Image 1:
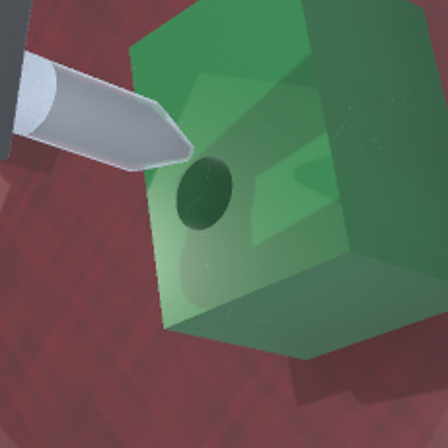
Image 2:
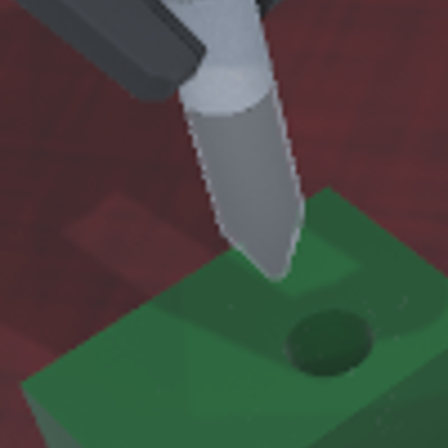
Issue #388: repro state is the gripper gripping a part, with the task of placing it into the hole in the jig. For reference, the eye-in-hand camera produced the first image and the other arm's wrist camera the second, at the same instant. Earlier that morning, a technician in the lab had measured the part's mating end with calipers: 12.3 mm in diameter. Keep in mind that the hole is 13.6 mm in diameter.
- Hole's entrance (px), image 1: x=203, y=193
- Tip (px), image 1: x=187, y=152
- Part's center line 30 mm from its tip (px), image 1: x=52, y=103
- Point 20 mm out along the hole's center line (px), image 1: x=121, y=167
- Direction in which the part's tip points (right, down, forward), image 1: [0.81, 0.21, 0.55]
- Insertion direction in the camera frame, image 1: [0.81, 0.20, 0.56]
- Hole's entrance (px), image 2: x=329, y=342
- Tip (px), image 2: x=276, y=272
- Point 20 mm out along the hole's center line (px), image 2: x=307, y=244
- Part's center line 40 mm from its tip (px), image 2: x=216, y=47
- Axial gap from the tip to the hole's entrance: 11 mm
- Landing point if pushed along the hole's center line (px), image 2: x=289, y=325
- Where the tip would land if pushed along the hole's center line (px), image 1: x=232, y=167
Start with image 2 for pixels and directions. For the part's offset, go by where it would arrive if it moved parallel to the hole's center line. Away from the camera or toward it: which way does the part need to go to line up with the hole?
toward
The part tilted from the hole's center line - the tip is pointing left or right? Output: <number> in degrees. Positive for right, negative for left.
1
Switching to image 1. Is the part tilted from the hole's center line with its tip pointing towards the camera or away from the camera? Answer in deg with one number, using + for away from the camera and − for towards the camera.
0
